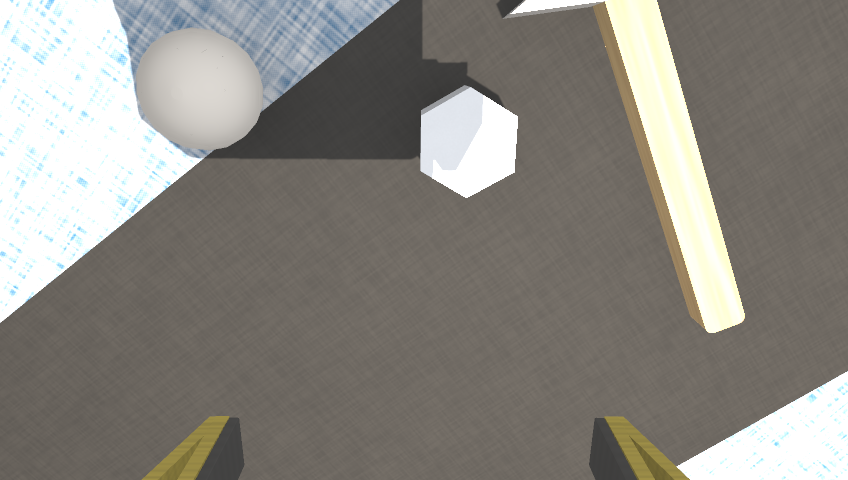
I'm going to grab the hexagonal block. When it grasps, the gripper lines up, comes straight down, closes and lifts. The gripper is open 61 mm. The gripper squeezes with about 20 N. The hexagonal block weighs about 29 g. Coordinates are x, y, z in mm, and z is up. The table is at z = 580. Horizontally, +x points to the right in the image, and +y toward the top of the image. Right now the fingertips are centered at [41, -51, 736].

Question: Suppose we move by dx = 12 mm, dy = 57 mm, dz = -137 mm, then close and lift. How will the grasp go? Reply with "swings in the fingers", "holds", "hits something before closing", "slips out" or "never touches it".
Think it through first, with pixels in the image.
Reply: Open fingertips: [371, 81] and [528, 82]
Their height above the table: 20 mm
Way in: clear.
The fingers overlap it by 8 mm from their tips.
They meet a corner or a slope.
That's too steep for friction to hold.
Answer: slips out

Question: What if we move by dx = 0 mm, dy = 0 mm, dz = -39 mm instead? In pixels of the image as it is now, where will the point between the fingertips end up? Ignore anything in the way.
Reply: [417, 334]

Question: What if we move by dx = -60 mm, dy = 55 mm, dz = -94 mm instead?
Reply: [222, 93]

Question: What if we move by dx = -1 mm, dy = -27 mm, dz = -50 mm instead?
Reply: [413, 402]
